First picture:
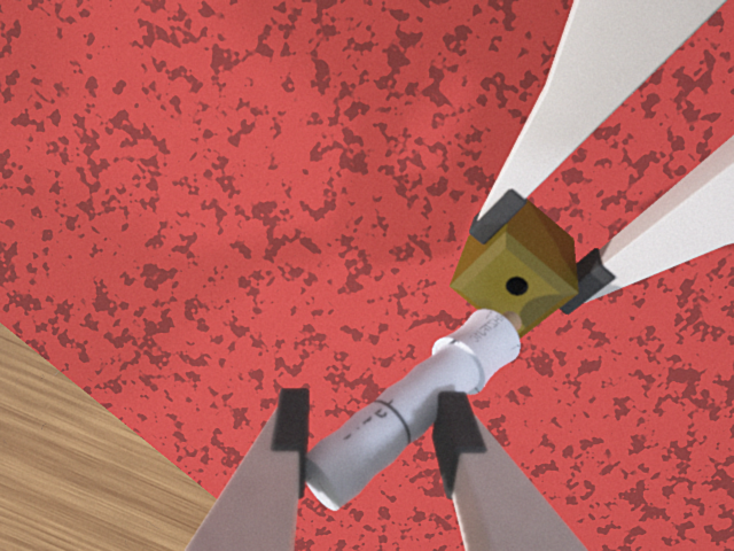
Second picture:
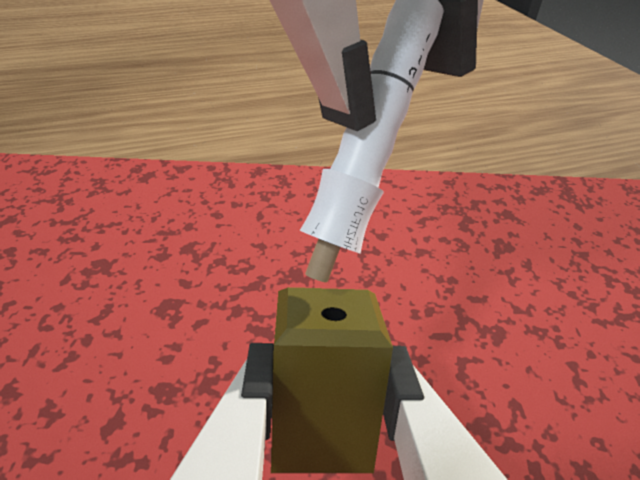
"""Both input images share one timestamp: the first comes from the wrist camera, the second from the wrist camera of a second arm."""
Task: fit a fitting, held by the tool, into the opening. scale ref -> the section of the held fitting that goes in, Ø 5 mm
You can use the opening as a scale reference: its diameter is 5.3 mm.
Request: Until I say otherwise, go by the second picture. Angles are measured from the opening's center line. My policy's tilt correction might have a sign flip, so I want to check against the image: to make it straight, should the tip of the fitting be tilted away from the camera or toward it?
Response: The tip should be tilted away from the camera.
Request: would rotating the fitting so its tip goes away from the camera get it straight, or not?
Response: yes
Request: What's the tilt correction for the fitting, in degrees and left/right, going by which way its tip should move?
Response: 17° right
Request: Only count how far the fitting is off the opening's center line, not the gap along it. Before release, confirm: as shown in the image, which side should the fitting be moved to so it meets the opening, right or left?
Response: Right
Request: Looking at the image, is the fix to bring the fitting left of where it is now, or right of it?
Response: The fix is to bring it right.
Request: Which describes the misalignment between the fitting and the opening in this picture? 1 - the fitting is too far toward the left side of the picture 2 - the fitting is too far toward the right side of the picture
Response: 1
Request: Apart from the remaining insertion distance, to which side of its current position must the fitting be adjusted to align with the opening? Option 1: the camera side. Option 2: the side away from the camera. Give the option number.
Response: 1
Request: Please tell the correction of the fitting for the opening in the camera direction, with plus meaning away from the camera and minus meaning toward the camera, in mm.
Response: -4.6 mm
